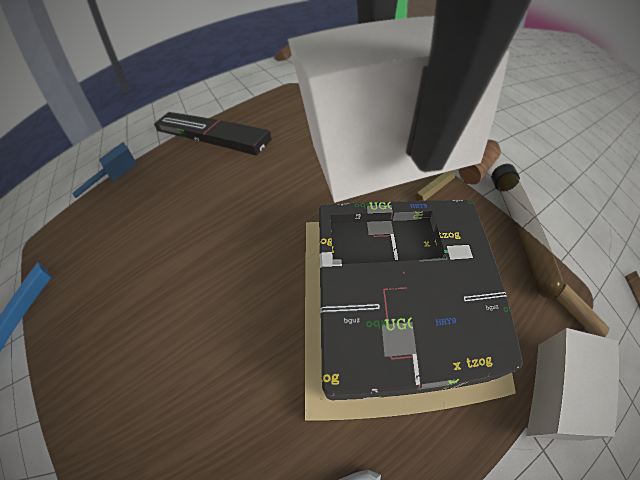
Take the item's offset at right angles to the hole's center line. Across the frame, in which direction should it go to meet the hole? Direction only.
right
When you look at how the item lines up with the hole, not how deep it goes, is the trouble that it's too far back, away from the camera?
No
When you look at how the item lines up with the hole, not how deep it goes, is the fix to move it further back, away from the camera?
Yes
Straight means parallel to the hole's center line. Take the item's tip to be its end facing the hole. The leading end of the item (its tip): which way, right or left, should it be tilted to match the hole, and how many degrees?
Left, 4°
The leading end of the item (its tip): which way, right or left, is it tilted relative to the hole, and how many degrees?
Right, 4°
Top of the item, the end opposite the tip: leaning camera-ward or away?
Camera-ward
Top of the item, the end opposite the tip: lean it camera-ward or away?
Away
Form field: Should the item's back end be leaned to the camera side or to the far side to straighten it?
The back end should be leaned 5° to the far side.
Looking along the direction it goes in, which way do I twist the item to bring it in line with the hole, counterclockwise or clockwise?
Twist it 13° clockwise.
